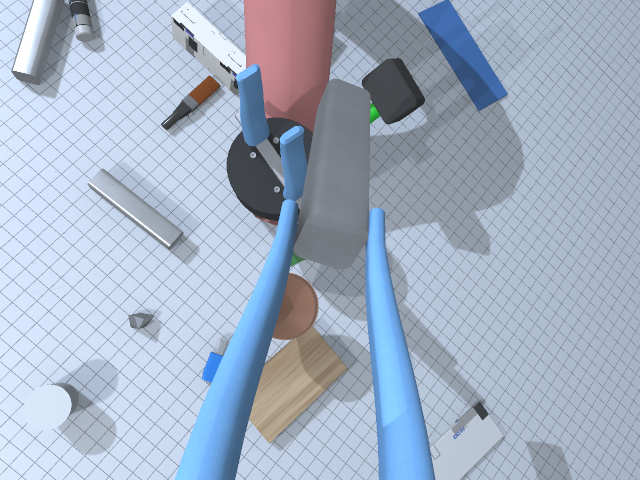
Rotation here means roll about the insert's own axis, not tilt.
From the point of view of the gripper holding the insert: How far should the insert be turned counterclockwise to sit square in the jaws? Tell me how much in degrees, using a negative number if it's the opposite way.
17
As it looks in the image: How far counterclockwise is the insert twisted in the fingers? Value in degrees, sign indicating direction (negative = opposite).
-17
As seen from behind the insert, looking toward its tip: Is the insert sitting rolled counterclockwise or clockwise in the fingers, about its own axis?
Clockwise
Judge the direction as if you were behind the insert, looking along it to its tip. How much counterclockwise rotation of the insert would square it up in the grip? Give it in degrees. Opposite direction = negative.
17
